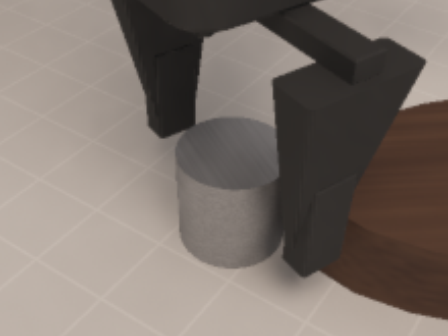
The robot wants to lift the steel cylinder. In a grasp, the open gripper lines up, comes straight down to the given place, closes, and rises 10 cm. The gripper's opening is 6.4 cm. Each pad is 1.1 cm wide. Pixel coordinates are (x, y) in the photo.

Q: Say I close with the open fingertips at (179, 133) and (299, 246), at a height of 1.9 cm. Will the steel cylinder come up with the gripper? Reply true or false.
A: true
